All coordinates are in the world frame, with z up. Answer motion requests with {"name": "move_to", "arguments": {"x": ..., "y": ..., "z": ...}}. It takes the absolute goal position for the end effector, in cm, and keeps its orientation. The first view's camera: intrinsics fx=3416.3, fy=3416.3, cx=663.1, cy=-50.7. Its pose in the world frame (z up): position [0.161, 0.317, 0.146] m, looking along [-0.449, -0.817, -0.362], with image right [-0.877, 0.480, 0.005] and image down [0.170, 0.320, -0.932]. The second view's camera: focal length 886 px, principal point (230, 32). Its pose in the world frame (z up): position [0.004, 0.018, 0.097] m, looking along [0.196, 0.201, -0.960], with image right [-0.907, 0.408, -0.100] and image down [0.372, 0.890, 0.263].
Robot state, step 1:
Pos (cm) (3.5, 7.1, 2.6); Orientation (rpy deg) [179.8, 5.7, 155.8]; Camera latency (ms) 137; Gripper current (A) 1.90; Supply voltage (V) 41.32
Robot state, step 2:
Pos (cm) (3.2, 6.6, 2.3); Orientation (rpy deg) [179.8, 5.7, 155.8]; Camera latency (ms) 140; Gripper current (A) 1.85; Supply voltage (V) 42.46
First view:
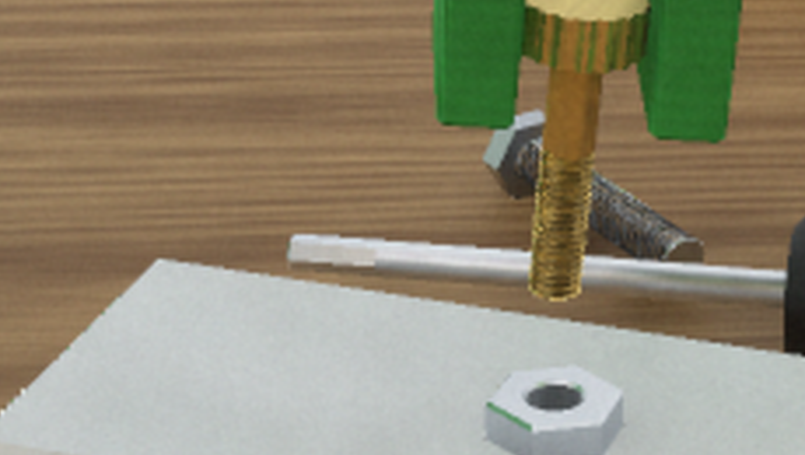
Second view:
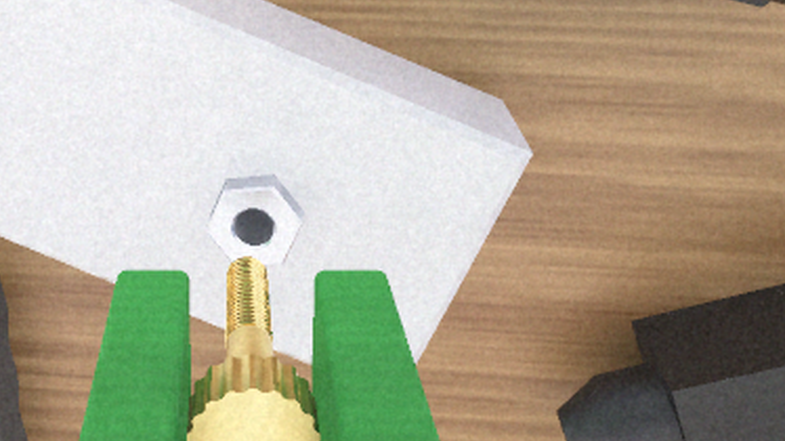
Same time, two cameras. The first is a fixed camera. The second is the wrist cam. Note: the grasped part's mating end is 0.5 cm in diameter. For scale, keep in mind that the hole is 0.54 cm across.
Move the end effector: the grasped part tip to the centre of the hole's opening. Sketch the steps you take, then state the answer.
Now at (3.2, 6.6, 2.3)
Move by (0.0, 0.0, -1.1)
x: 3.2 + 0.0 = 3.2
y: 6.6 + 0.0 = 6.6
z: 2.3 - 1.1 = 1.2
So: {"name": "move_to", "arguments": {"x": 3.2, "y": 6.6, "z": 1.2}}
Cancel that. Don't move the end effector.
{"name": "move_to", "arguments": {"x": 3.2, "y": 6.6, "z": 2.3}}
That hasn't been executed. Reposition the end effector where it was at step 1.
{"name": "move_to", "arguments": {"x": 3.5, "y": 7.1, "z": 2.6}}
